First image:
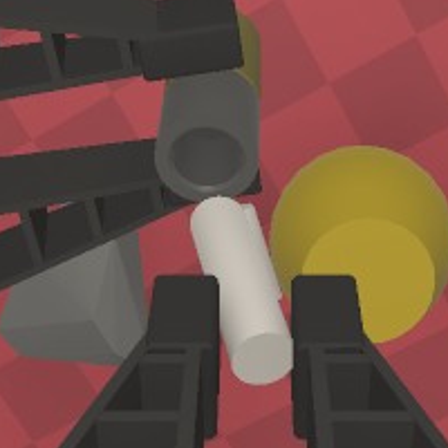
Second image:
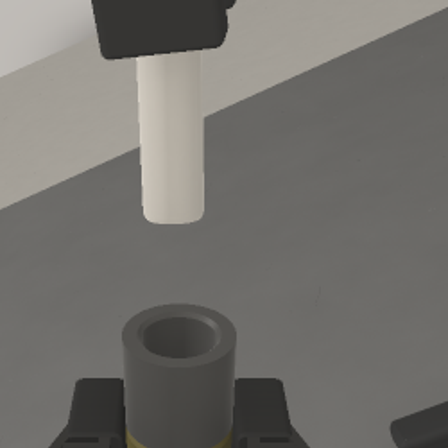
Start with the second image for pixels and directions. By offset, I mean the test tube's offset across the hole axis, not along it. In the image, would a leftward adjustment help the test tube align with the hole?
No
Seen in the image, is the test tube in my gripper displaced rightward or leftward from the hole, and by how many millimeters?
Leftward, 0.8 mm
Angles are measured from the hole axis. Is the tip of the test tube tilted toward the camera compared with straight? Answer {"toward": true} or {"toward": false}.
{"toward": true}
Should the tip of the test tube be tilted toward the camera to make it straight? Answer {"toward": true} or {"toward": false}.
{"toward": false}
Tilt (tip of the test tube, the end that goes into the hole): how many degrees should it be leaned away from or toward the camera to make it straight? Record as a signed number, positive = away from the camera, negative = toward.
13°
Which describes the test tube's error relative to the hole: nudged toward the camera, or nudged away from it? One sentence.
It's nudged away from the camera.
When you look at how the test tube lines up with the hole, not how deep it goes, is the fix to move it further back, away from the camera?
No
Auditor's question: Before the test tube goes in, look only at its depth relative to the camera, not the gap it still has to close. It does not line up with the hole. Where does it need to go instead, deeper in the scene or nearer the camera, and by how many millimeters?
Nearer the camera, 2.6 mm
